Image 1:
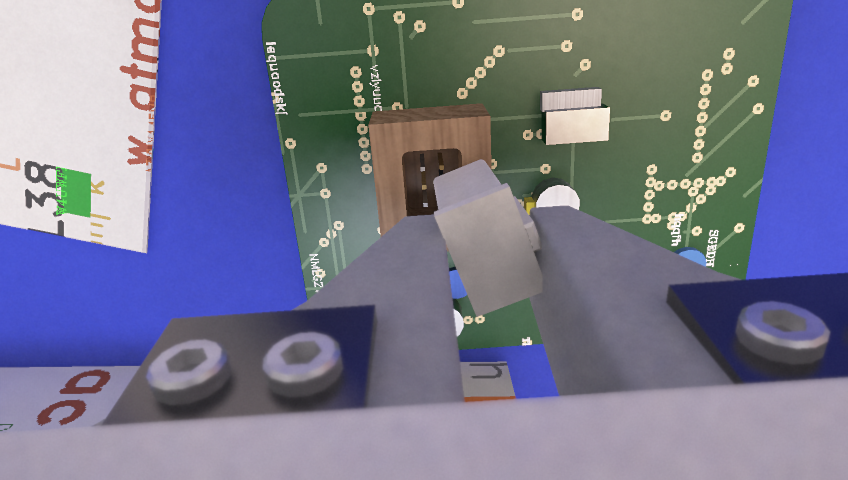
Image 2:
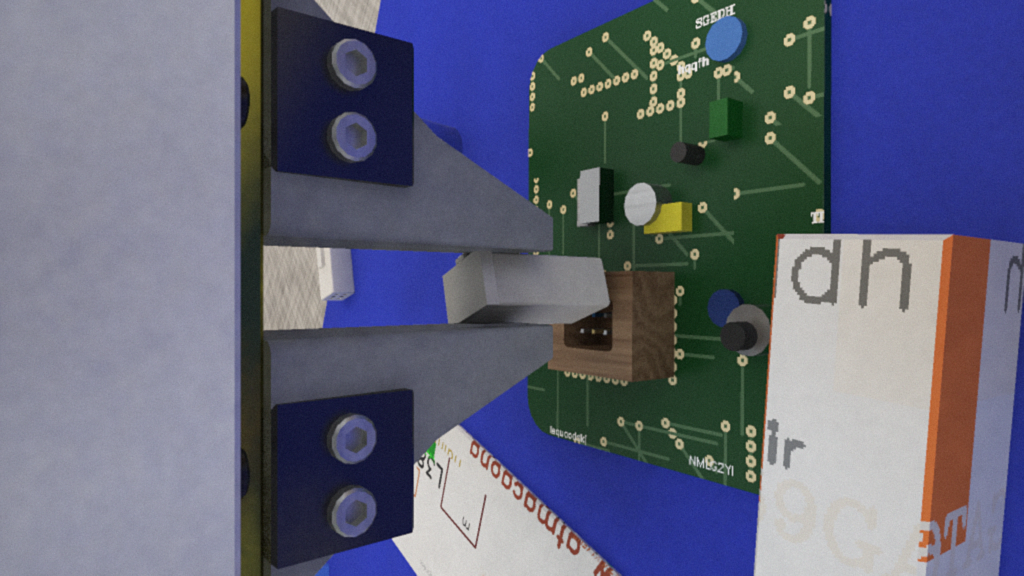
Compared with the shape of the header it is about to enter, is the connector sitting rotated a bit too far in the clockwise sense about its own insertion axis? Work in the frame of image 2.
No

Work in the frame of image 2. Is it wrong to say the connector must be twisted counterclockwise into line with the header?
Yes

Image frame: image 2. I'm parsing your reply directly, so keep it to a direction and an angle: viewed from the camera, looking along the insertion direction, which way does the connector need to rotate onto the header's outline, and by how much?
clockwise 18°

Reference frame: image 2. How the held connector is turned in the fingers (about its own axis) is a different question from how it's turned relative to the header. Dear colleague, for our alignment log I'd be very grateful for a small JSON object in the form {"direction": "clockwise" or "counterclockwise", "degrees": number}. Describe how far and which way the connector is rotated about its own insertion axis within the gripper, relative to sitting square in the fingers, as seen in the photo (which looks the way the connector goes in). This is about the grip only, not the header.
{"direction": "counterclockwise", "degrees": 18}

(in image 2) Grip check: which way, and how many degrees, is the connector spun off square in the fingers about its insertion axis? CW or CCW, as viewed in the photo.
CCW 18°

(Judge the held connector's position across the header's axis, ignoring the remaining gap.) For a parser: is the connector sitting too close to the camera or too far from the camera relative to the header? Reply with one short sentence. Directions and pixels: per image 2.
It is too close to the camera.

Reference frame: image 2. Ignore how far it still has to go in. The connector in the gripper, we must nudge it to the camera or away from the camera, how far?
Away from the camera, 2.2 mm.

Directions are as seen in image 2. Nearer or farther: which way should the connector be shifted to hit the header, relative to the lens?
Farther

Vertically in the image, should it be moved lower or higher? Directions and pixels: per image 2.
Lower

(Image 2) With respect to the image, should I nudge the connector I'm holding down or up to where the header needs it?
down

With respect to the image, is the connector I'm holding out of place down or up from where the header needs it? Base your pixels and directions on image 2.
up

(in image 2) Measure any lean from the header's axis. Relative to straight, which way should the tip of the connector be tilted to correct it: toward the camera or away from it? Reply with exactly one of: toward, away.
away

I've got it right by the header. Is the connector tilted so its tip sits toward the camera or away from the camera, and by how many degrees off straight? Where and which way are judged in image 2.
Tip toward the camera, 5°

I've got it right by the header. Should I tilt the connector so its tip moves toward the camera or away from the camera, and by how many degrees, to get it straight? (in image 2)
Tip away from the camera, 5°
